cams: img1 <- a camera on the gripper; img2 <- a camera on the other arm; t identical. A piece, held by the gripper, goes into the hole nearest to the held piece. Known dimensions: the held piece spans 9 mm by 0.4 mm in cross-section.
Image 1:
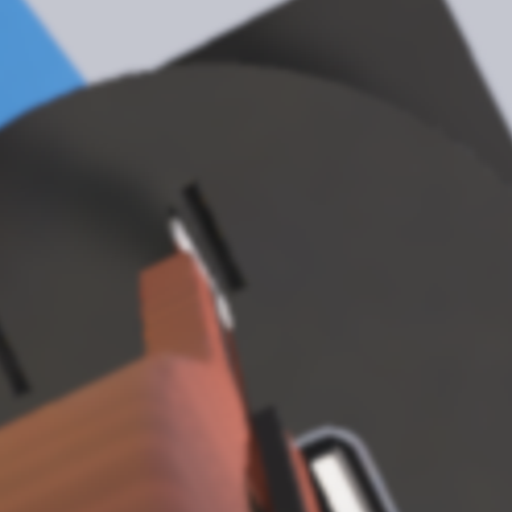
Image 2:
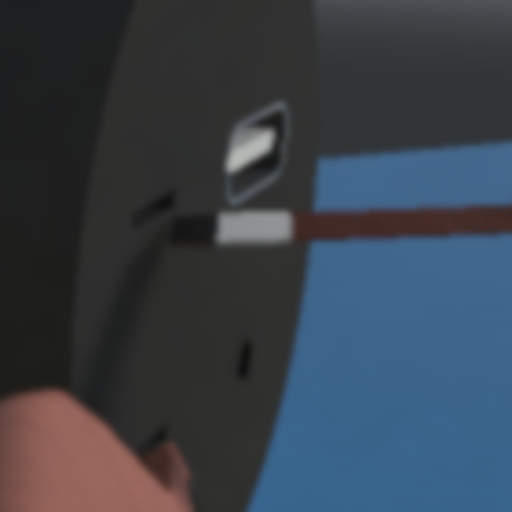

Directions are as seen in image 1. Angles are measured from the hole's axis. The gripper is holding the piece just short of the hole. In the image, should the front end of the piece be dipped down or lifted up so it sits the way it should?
down
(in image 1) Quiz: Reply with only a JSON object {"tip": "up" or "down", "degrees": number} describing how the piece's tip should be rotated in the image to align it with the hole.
{"tip": "down", "degrees": 13}
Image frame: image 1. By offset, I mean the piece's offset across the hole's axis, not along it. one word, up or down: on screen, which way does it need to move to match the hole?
up
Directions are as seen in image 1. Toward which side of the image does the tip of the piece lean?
Left
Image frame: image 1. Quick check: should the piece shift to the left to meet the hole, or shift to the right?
It should shift to the right.
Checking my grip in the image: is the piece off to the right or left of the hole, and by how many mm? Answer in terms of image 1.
Left, 1.1 mm
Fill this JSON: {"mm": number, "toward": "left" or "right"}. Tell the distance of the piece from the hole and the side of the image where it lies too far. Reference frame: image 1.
{"mm": 1.1, "toward": "left"}
